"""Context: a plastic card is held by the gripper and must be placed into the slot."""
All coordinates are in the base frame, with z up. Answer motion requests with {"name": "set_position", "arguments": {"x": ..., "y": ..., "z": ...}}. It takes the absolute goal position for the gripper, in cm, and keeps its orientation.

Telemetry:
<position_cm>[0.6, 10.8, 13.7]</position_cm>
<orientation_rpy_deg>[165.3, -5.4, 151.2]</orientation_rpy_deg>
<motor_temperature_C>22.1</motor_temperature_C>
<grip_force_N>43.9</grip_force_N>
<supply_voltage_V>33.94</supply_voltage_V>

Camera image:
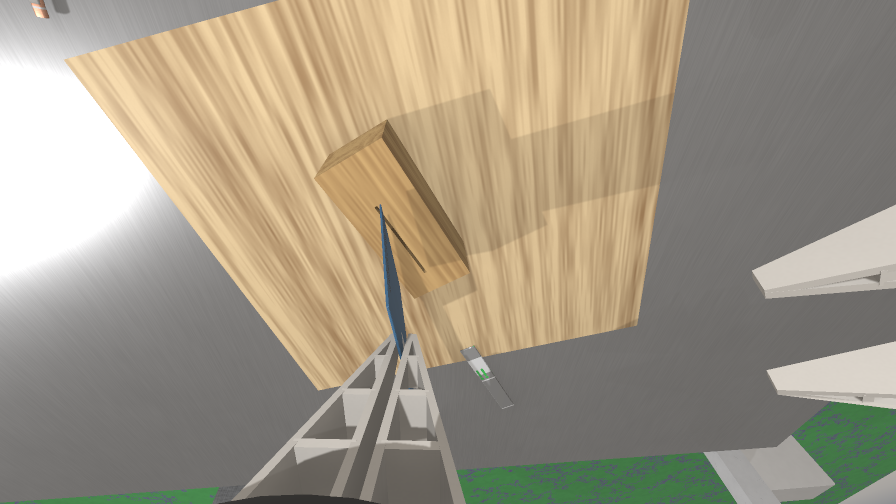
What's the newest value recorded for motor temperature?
22.1 C
